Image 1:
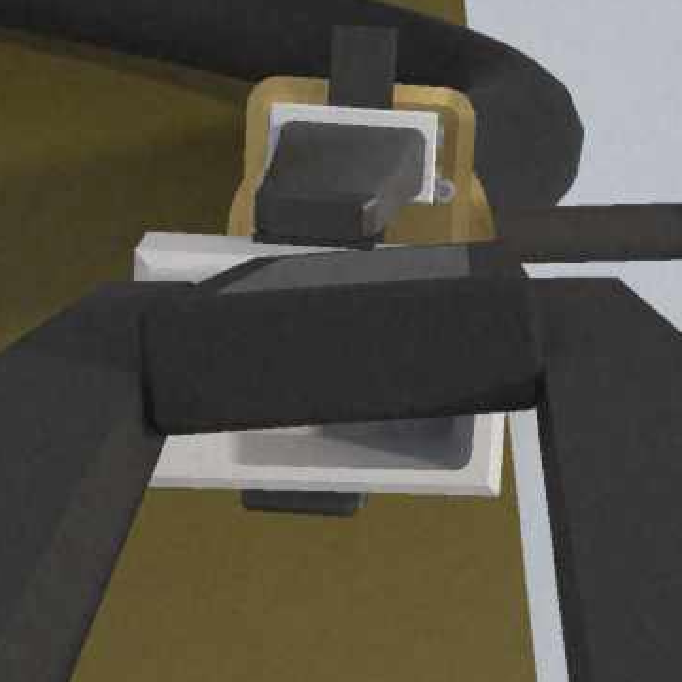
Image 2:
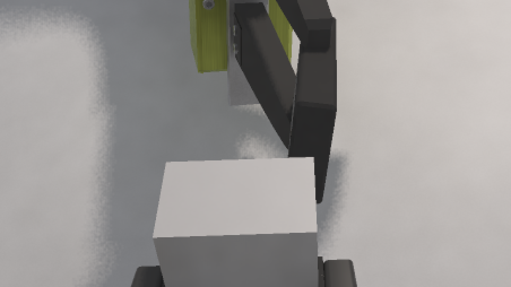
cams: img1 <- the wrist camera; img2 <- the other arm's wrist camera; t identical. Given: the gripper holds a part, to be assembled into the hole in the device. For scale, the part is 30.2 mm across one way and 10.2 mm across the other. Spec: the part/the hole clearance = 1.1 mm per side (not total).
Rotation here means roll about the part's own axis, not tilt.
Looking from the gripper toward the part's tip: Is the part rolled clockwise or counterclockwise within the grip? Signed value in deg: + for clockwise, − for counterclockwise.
-3
